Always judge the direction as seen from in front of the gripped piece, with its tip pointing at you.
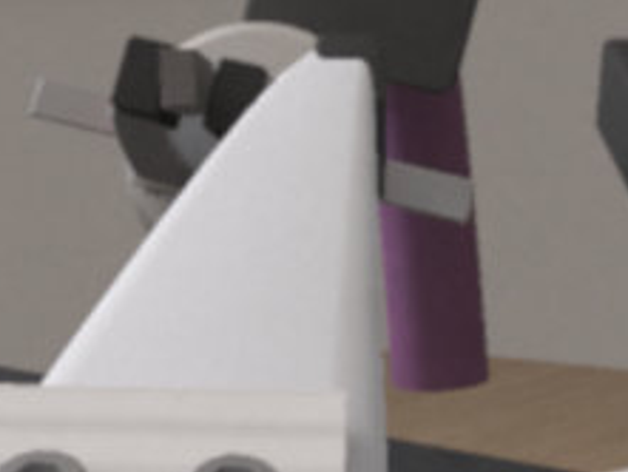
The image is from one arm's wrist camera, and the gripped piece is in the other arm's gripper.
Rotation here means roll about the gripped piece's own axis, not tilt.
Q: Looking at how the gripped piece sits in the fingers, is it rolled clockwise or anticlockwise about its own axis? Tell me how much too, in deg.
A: Anticlockwise, 18°

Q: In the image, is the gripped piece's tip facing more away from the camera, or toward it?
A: Toward

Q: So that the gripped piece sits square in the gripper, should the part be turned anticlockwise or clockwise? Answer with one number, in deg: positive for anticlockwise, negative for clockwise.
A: -18
